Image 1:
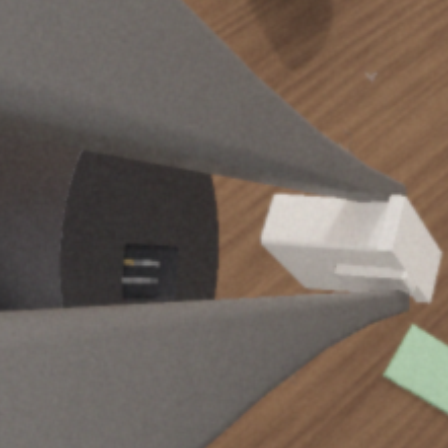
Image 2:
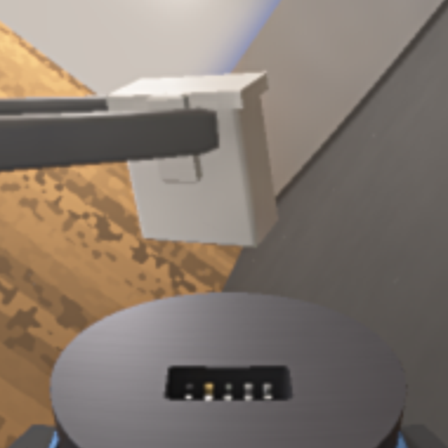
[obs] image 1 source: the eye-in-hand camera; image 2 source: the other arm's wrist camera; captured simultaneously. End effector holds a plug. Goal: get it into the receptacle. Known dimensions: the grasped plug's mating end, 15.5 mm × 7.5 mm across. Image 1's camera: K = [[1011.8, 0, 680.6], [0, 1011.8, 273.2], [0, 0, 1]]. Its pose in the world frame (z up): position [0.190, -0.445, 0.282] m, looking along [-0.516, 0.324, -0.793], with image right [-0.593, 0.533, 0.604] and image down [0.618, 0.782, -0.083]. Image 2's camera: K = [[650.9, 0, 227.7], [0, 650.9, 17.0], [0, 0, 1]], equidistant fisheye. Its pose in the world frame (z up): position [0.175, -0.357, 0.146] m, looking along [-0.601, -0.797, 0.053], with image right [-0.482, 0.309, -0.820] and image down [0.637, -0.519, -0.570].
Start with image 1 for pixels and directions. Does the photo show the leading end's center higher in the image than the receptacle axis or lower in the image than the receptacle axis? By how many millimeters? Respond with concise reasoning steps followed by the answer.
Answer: Leading end at (289, 242), receptacle at (151, 272)
Gap along the axis ≈ 19.7 mm
Pushed straight in, it lands at (145, 237)
Its miss has a component of 35.0 px toward the top of the picture
Scale that way ≈ 7.15 px/mm
Offset = 35.0 / 7.15 = 4.9 mm
Answer: Higher, 4.9 mm

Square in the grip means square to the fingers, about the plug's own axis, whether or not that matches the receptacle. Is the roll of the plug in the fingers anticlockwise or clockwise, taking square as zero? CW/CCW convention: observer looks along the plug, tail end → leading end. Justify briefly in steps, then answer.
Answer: Across its leading end, its midline runs from (282, 267) to (297, 219)
Square in the fingers, that would run from (288, 269) to (291, 215)
So it's rolled about 25° clockwise
Answer: Clockwise

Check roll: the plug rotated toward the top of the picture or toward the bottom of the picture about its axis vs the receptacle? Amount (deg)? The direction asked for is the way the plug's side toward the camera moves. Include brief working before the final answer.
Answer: Across its leading end, its midline runs from (282, 267) to (297, 219)
Matched to the receptacle, that would run from (287, 269) to (292, 216)
So it's rolled about 24° toward the top of the picture
Answer: Up, 24 degrees

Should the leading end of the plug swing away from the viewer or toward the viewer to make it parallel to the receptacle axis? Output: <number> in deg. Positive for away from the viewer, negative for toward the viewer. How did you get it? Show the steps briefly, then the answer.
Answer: If it were straight, the plug would be seen about 71° from end-on
It's seen about 63° from end-on
Its tail end leans 71 - 63 = 8° toward the viewer, so its leading end points away from the viewer
Answer: -8

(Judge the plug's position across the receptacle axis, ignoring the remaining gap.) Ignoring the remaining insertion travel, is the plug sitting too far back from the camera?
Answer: No.

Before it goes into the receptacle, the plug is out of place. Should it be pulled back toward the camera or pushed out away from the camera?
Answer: Pushed out

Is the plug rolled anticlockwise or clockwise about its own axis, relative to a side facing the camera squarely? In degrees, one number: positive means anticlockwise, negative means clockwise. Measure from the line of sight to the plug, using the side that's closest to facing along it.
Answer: -25

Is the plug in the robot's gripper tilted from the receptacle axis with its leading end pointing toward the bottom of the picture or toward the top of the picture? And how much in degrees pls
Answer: Up, 2 degrees

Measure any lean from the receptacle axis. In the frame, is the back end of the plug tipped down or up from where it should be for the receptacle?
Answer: down

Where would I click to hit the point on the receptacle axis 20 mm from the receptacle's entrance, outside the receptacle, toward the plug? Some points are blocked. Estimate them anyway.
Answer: (295, 277)

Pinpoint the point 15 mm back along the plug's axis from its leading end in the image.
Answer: (393, 250)

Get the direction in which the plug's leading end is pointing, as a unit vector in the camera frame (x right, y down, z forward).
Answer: [-0.99, -0.07, 0.10]

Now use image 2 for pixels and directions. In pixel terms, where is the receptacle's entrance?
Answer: (228, 383)

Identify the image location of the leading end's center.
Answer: (210, 230)

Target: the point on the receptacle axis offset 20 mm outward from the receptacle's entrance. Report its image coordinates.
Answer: (228, 244)

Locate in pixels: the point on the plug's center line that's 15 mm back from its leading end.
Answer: (190, 114)

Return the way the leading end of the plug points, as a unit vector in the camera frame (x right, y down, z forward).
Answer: [0.15, 0.98, 0.11]

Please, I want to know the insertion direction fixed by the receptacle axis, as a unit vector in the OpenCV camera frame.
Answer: [0.00, 1.00, 0.07]

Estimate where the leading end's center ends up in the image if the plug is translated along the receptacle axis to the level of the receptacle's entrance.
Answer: (211, 362)
